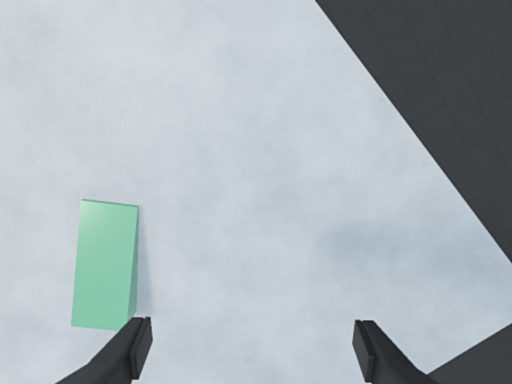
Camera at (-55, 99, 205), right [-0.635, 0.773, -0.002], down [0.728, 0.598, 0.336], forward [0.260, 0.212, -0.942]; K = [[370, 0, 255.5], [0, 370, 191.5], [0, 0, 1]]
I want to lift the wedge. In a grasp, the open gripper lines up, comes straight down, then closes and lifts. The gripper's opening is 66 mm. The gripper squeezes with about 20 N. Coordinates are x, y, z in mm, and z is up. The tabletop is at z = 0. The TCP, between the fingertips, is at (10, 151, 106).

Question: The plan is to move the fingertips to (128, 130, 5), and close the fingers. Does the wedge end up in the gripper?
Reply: No

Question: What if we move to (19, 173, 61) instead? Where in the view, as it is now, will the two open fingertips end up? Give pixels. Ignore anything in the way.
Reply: (207, 299) and (350, 301)

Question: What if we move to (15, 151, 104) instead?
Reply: (147, 332) and (343, 334)
